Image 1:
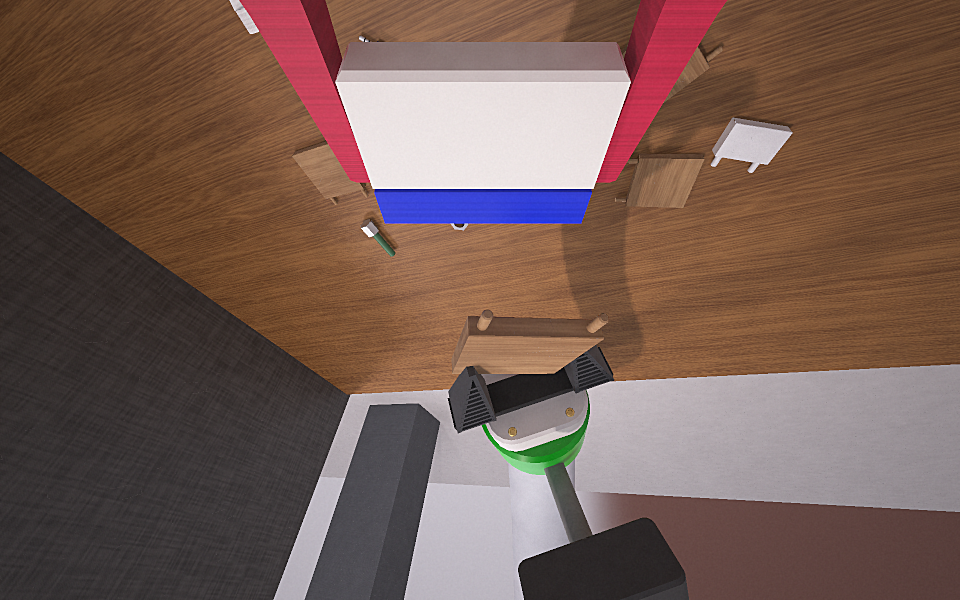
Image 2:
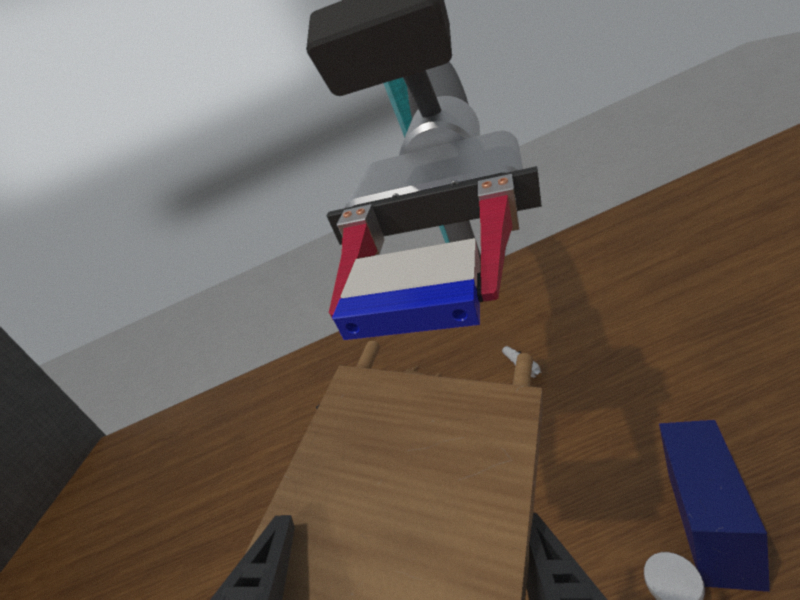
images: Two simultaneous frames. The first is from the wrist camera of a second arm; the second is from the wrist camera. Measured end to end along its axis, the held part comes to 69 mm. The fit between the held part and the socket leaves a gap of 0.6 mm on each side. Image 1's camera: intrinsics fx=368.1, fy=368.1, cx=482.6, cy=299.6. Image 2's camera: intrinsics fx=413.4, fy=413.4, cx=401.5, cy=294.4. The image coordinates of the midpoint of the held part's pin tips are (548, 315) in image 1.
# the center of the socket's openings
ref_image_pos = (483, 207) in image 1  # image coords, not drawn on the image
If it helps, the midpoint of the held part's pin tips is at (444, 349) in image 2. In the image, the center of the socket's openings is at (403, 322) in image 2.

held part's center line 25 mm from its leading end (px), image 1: (527, 338)
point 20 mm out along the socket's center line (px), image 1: (483, 248)
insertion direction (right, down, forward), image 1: [0.00, -0.48, -0.88]
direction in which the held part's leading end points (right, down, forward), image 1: [0.18, -0.42, -0.89]
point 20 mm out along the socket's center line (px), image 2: (395, 360)
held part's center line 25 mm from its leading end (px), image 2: (419, 430)
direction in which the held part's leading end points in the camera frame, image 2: [0.30, -0.69, 0.65]
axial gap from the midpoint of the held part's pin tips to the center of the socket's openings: 35.1 mm
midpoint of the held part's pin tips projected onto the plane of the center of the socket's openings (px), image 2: (451, 275)
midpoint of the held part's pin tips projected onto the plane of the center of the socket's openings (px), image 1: (567, 259)
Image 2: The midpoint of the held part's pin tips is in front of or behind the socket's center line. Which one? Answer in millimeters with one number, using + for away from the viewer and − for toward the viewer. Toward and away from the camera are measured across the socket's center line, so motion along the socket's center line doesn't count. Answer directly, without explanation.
-26.2
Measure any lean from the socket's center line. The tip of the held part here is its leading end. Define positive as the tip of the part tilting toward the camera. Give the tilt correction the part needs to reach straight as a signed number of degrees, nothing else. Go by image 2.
-7.2
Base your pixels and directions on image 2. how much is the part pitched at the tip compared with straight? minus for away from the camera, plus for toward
+7.2°
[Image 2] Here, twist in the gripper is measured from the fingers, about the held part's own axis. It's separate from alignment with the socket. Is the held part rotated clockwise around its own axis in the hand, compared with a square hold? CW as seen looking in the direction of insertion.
no
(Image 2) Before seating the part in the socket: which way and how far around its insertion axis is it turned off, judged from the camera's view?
clockwise 3.1°
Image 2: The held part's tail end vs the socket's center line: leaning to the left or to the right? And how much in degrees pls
8.6 degrees left
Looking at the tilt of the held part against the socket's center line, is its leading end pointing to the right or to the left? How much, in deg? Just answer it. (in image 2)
8.6 degrees right
